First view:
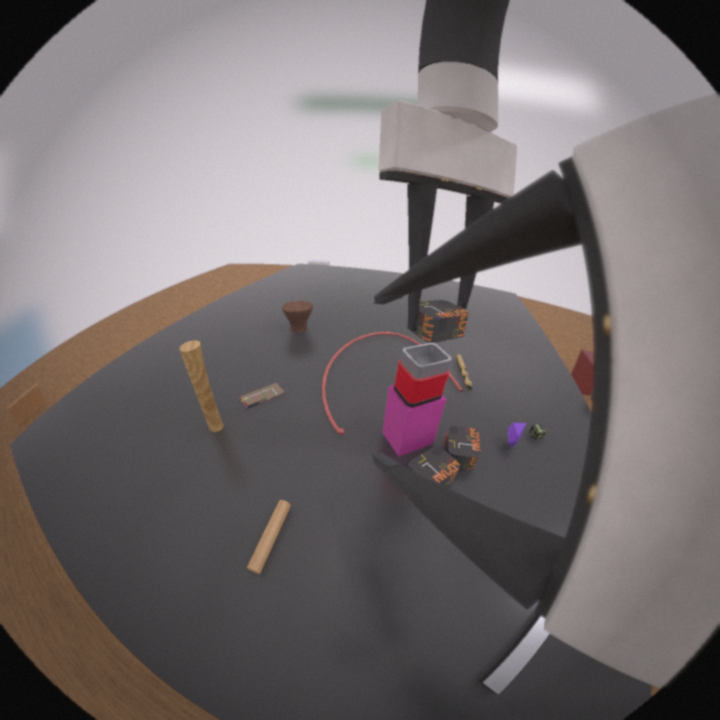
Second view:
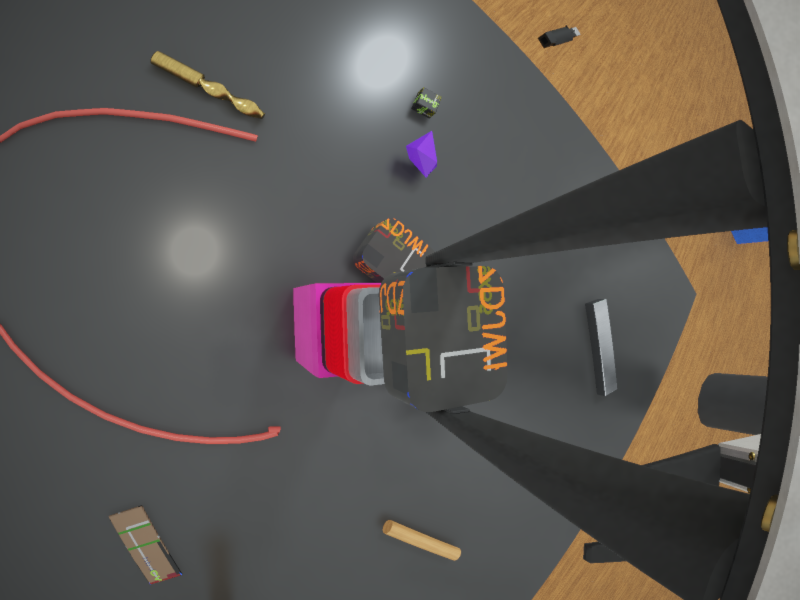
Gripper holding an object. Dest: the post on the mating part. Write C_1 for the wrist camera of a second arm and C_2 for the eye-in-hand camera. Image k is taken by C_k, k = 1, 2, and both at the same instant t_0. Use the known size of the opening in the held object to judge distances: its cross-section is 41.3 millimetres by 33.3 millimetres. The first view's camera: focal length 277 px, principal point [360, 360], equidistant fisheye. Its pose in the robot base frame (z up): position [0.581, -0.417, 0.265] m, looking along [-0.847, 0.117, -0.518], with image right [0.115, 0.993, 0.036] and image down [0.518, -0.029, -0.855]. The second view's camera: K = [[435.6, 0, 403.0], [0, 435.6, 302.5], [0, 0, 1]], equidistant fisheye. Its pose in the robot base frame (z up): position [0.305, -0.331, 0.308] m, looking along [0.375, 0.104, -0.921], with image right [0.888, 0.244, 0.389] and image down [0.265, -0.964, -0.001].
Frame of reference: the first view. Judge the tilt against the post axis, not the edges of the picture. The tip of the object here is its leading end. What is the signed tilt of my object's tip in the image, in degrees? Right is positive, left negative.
3°
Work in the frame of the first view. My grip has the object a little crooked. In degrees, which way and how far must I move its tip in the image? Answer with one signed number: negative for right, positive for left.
3°
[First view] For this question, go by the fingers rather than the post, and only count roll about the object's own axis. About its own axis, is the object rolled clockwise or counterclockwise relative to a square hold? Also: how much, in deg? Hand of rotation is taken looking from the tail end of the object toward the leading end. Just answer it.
Counterclockwise, 4 deg
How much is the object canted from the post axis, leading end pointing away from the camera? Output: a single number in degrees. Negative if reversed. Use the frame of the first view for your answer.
-3
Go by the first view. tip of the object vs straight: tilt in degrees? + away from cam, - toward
-3°
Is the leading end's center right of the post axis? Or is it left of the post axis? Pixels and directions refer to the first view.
Right
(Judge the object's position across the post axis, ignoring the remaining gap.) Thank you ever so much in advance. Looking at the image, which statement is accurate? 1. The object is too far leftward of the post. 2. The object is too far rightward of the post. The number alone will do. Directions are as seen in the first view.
2
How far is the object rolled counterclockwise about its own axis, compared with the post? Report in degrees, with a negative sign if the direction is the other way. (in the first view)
2
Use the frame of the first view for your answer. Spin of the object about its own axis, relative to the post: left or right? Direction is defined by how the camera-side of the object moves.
Right
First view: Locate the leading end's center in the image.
[435, 331]
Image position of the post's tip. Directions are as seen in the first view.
[427, 354]
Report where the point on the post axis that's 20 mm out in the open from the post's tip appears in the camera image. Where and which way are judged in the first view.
[431, 335]
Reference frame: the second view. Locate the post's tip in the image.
[394, 335]
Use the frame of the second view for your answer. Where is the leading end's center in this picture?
[428, 333]
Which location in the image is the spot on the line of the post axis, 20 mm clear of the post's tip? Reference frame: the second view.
[418, 338]
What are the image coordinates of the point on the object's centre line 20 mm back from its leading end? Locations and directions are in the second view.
[456, 337]
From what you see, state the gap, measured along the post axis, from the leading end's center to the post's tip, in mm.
25.0 mm
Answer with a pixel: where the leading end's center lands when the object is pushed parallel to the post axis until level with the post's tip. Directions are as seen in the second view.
[398, 330]
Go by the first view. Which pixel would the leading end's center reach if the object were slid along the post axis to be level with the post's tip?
[430, 354]
